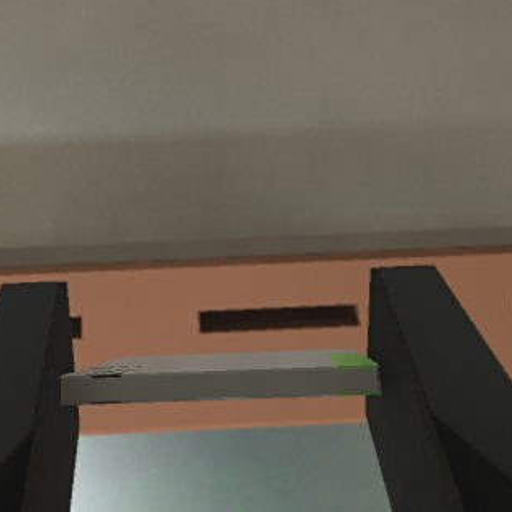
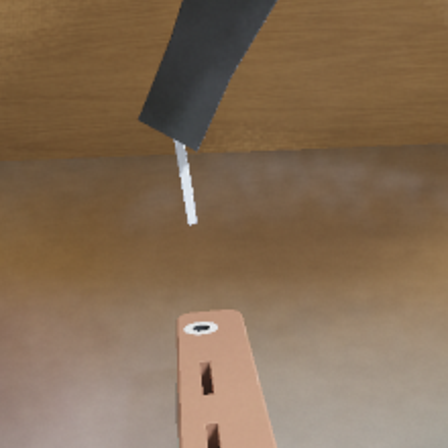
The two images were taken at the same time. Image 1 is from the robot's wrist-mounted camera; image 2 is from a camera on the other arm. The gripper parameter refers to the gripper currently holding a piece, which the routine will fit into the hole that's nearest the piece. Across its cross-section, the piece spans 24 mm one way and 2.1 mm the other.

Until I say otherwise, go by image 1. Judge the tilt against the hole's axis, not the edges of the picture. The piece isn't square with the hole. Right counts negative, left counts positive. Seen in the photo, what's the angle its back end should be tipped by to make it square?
-5.8°
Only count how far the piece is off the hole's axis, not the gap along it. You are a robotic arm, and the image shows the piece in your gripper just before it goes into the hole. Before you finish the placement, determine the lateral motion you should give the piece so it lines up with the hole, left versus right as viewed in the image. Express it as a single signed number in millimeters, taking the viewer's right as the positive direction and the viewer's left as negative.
+9.2 mm
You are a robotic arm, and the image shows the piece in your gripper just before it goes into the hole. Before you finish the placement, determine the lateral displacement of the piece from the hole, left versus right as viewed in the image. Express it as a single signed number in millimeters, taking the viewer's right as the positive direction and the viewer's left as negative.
-9.2 mm
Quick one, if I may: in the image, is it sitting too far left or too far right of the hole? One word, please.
left
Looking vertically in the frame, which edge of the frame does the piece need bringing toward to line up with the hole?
The top edge
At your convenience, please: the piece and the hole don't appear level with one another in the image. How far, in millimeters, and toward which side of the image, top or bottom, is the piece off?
Toward the bottom, 0.6 mm
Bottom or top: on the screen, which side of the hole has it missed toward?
bottom
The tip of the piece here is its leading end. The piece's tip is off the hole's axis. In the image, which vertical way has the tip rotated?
Down
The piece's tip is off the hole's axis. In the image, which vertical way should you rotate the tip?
Up
